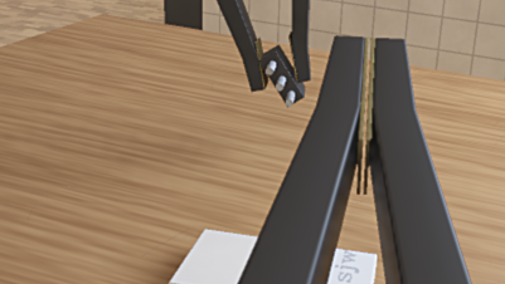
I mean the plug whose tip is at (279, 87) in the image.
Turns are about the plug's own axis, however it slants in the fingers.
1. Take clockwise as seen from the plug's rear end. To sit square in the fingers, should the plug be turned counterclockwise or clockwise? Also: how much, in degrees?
20.6 degrees counterclockwise
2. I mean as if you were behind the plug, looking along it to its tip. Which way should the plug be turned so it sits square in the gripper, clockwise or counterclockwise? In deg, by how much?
20.6 degrees counterclockwise
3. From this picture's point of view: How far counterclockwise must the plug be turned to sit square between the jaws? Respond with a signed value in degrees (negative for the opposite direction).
-20.6
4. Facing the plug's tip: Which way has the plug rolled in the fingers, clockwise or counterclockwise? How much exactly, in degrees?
20.6 degrees counterclockwise
